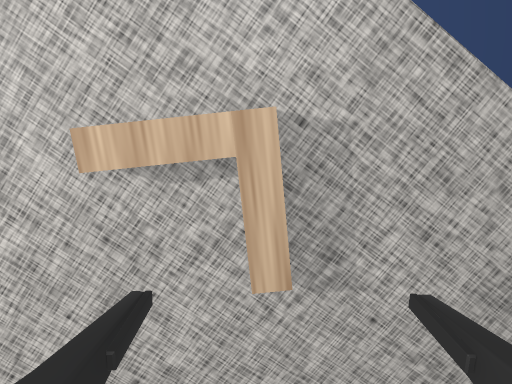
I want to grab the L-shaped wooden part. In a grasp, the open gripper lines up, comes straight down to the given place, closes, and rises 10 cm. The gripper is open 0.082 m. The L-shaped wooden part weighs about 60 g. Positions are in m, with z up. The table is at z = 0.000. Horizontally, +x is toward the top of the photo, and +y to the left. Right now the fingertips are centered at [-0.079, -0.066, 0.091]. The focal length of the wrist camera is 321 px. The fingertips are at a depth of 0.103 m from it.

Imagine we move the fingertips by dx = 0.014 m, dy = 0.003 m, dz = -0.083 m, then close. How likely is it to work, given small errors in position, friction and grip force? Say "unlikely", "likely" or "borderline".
likely
